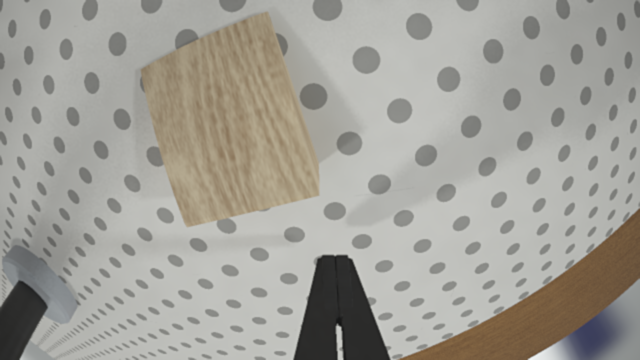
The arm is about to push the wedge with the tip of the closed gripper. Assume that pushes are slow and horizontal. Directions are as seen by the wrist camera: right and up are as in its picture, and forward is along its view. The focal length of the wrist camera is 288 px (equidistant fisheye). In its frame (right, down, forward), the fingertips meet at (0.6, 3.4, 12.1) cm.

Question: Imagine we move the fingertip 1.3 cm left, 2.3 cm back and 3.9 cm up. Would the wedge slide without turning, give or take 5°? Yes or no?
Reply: No
